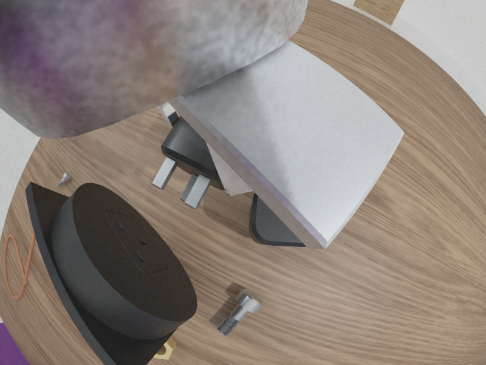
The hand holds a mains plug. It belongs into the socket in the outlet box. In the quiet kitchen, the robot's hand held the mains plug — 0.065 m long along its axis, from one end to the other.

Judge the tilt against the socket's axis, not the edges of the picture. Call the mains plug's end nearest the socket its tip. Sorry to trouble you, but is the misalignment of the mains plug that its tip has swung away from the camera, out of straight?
No
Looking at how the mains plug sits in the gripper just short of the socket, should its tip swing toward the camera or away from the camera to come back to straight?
Its tip should swing 2° away from the camera.
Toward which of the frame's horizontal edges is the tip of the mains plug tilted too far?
Toward the bottom edge
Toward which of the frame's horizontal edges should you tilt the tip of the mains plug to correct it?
Toward the top edge
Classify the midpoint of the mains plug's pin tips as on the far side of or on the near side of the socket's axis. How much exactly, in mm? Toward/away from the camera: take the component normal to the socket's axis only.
8 mm to the near side
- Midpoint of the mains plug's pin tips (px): [179, 199]
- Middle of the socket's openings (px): [137, 241]
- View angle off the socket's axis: 67 degrees
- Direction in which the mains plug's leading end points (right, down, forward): [-0.46, 0.87, -0.18]
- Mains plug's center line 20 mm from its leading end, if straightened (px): [206, 176]
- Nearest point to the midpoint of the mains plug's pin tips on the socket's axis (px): [182, 201]
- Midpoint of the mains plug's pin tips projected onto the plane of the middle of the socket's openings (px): [132, 242]
